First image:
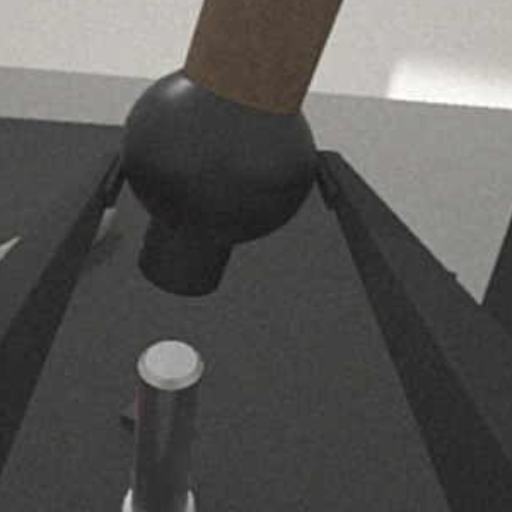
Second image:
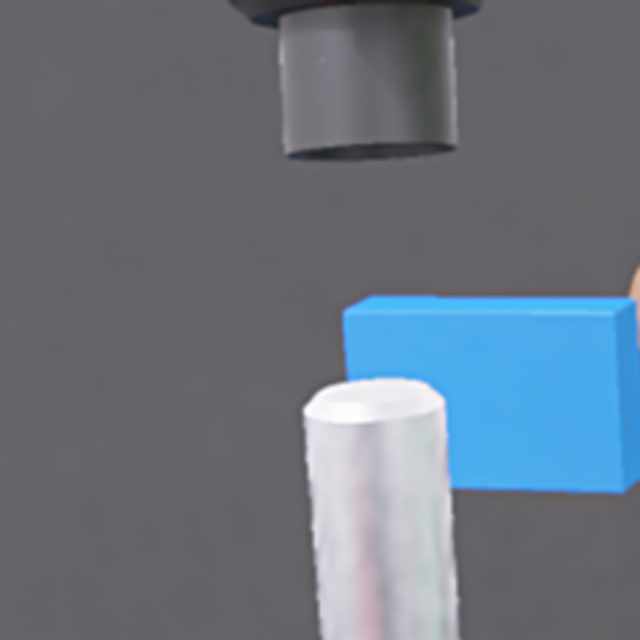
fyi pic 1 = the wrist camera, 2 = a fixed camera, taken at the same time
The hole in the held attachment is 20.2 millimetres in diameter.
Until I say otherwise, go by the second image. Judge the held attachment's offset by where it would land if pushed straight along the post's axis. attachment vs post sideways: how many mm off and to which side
2.1 mm, right
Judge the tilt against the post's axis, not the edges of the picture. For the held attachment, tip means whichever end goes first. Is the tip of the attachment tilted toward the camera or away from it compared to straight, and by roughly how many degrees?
Toward the camera, 12°
